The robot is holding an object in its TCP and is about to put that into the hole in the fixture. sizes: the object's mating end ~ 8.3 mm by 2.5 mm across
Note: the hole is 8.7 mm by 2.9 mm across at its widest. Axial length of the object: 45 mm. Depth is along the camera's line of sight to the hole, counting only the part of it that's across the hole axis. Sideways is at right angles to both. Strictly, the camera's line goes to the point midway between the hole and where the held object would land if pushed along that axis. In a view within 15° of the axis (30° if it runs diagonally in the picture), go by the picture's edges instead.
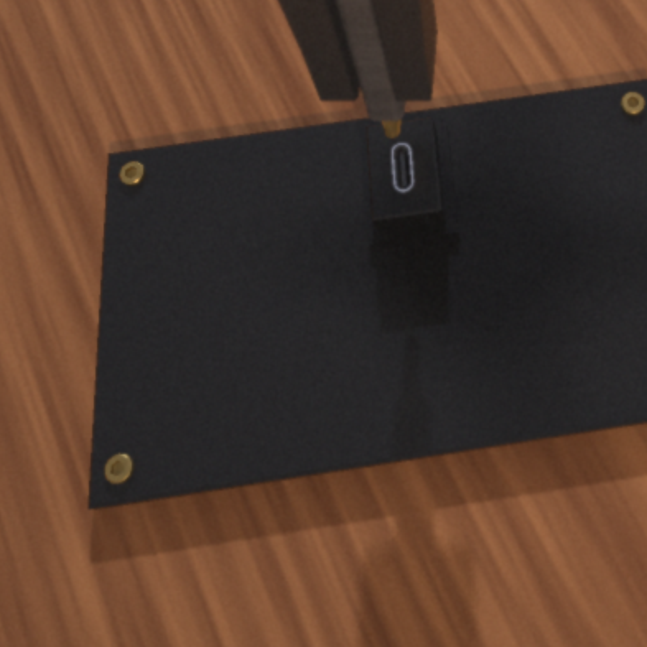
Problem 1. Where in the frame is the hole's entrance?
(402, 167)
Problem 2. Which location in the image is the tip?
(394, 118)
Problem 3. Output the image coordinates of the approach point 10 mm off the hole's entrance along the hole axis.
(393, 147)
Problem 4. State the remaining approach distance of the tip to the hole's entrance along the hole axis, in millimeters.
10.7 mm
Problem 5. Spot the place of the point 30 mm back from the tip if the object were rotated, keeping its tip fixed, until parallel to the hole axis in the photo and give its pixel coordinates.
(361, 40)
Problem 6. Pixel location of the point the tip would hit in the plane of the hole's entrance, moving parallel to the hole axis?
(403, 140)
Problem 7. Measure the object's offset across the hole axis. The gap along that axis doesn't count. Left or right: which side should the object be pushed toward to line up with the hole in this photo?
left
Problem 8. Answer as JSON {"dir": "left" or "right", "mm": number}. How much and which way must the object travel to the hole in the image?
{"dir": "left", "mm": 2.0}
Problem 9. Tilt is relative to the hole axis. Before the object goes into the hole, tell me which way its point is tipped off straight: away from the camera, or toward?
Toward
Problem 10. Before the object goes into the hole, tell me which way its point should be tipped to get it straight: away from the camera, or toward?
Away
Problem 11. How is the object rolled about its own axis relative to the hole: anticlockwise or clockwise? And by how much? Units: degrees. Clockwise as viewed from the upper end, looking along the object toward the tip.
Clockwise, 8°
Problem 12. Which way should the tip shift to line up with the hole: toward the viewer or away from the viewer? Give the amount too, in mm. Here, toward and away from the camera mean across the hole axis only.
Toward, 4.8 mm
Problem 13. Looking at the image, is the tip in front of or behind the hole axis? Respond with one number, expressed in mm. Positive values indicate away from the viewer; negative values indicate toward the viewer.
4.8
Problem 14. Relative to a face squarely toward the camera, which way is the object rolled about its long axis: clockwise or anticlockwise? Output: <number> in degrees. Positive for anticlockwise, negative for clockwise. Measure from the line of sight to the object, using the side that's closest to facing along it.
-17
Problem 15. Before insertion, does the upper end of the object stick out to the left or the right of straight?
right
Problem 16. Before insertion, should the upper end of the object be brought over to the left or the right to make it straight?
left
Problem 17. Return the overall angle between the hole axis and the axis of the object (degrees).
9°
